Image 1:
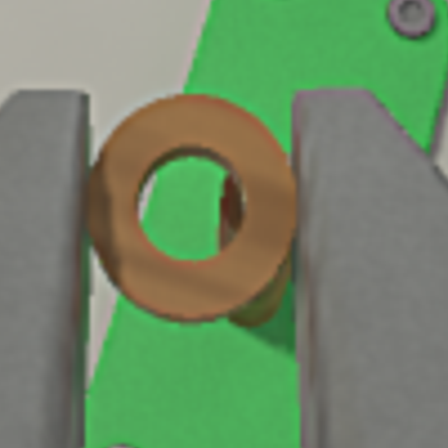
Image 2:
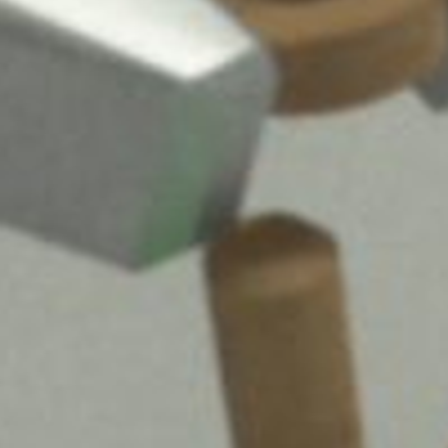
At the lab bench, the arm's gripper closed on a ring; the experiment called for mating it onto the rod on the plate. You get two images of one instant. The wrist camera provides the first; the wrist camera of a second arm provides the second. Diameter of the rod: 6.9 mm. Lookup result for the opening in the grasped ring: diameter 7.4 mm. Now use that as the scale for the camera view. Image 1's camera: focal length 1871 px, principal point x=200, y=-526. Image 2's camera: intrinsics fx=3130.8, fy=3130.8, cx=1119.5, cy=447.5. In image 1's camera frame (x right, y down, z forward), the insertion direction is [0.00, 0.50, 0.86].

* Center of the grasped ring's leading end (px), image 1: x=191, y=213
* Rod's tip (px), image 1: x=267, y=194
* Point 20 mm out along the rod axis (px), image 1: x=278, y=142
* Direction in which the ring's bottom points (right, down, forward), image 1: [0.00, 0.50, 0.86]
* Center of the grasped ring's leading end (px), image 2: x=305, y=44
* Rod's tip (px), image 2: x=267, y=237
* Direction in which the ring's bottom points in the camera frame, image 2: [-0.05, 0.78, 0.63]
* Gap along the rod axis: 8 mm
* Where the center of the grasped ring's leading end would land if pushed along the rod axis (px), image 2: x=322, y=173
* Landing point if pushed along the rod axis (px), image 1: x=191, y=230
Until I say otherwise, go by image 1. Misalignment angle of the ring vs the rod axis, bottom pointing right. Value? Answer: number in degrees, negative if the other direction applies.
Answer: 0.0
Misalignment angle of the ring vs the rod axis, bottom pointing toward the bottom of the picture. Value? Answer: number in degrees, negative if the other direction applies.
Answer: 0.0
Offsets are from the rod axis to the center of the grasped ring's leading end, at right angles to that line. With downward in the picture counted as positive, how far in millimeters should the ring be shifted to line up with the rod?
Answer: -2 mm
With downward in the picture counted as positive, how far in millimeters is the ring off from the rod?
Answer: +2 mm
